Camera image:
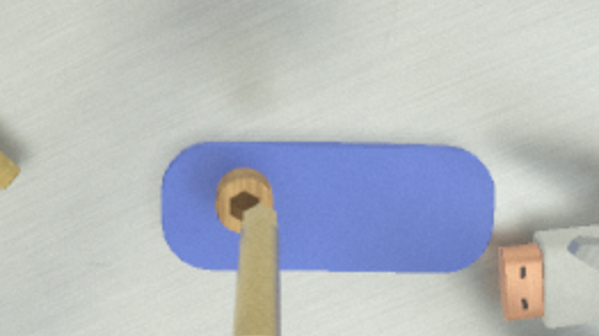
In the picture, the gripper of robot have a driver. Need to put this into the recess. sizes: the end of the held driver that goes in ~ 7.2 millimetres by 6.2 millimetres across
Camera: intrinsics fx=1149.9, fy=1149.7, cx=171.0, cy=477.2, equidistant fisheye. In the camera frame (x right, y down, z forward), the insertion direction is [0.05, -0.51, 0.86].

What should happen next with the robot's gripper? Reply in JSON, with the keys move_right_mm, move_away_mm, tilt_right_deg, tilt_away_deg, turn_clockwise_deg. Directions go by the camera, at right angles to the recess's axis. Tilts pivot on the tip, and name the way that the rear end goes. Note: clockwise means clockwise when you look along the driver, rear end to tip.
{"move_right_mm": -3.1, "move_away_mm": 10.3, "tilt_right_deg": 2, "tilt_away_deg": 0, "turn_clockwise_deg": 0}
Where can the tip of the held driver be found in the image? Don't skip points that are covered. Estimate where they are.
[260, 220]
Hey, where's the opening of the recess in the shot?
[244, 206]
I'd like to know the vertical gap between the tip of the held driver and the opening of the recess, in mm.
42.6 mm
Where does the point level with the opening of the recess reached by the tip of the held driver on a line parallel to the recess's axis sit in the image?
[256, 162]
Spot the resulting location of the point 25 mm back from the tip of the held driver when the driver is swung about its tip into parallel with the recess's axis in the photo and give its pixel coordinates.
[263, 266]
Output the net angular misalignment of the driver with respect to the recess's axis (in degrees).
2°
